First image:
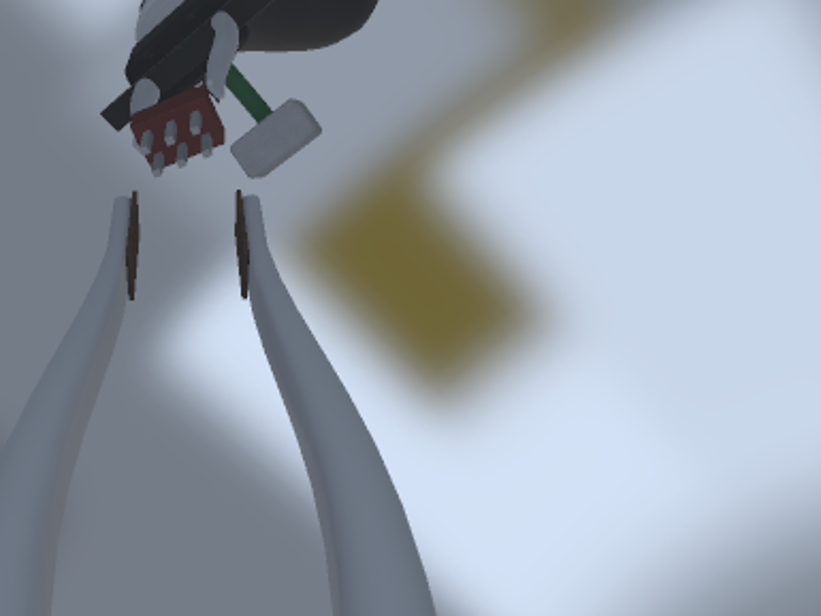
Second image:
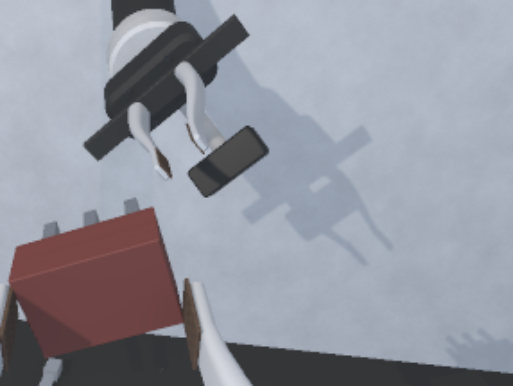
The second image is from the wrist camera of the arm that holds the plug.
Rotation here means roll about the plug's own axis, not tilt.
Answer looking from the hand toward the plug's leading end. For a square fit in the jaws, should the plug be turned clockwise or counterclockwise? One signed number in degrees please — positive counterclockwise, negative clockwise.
-17
